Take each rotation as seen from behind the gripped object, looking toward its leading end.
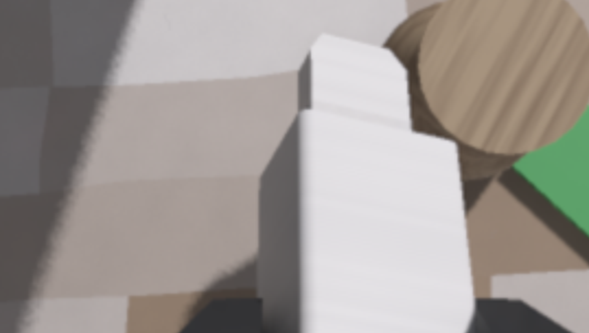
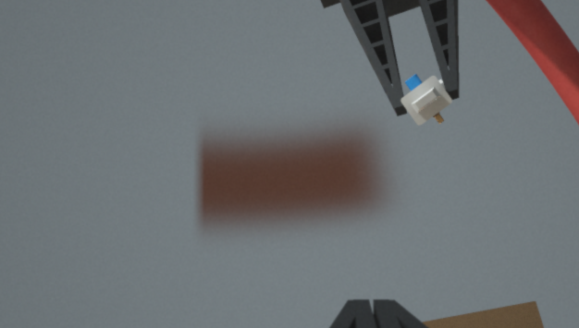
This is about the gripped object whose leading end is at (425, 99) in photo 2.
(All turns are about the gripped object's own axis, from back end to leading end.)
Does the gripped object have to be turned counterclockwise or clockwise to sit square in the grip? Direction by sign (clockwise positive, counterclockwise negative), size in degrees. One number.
-20

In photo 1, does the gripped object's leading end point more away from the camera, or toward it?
away

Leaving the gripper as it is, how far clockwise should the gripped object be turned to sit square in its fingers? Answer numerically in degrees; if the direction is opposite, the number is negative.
-20
